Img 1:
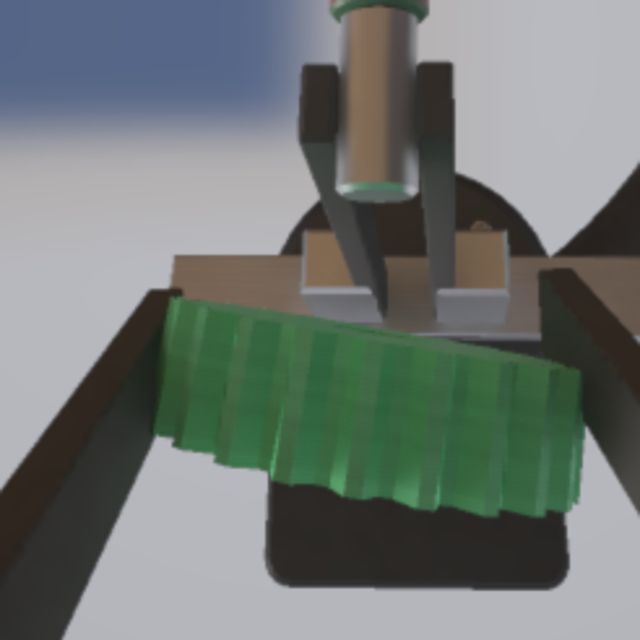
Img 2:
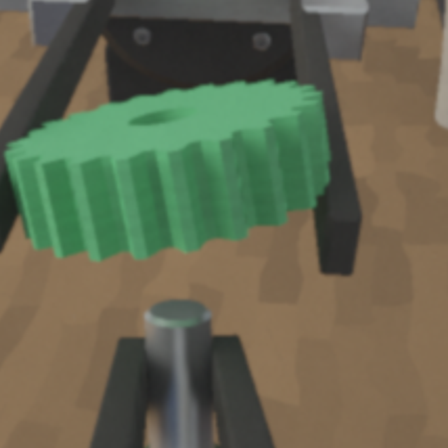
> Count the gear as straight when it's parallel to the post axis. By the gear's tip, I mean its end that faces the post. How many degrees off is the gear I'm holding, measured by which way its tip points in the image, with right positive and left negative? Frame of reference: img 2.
9°

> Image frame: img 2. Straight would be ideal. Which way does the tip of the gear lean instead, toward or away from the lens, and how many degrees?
Away from the lens, 4°

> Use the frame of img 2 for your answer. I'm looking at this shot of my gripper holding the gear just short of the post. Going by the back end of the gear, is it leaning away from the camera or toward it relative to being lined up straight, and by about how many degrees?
Toward the camera, 4°

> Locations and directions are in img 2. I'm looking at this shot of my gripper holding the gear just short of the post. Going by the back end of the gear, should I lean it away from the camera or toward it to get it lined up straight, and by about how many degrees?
Away from the camera, 4°

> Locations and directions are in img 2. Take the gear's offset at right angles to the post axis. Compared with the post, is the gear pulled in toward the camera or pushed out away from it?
Pushed out

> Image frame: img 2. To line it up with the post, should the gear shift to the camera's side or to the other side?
the camera's side
